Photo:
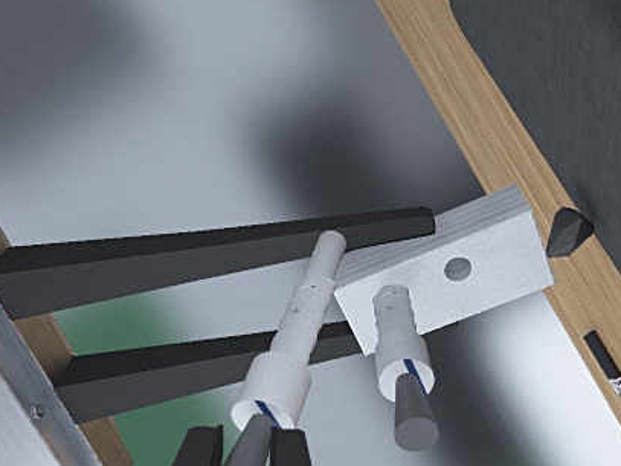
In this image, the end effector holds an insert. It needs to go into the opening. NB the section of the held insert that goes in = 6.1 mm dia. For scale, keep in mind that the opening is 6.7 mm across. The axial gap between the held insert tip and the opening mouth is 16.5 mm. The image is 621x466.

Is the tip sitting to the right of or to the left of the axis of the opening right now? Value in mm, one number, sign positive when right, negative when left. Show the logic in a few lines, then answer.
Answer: Tip at (332, 241), opening at (458, 269)
Gap along the axis ≈ 16.5 mm
Pushed straight in, it lands at (330, 209)
Its miss has a component of 111.6 px left
Scale that way ≈ 4.26 px/mm
Offset = 111.6 / 4.26 = 26.2 mm
=> -26.2

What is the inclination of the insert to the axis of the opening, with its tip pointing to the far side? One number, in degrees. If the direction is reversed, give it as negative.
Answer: -9

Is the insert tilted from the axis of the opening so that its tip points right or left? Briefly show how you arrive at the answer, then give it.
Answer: Tip at (332, 241)
50 mm back along its center line: (264, 417)
If it were straight, that would be at (343, 376)
The difference has a component of 92.3 px left
At about 5.77 px/mm, that's 92.3 / 5.77 = 16.0 mm
Its tail end leans asin(16.0 / 50) = 19° that way, so its tip points right
=> right

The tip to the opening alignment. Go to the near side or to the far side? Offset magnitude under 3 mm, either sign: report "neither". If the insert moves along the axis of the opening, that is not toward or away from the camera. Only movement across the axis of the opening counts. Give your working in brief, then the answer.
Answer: Tip at (332, 241), opening at (458, 269)
Gap along the axis ≈ 16.5 mm
Pushed straight in, it lands at (330, 209)
Its miss has a component of 88.4 px to the near side
Scale that way ≈ 3.78 px/mm
Offset = 88.4 / 3.78 = 23.4 mm
=> far side

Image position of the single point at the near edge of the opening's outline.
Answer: (455, 257)

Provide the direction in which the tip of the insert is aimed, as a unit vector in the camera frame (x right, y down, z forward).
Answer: [0.28, -0.72, 0.63]

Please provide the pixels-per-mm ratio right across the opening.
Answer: 4.2
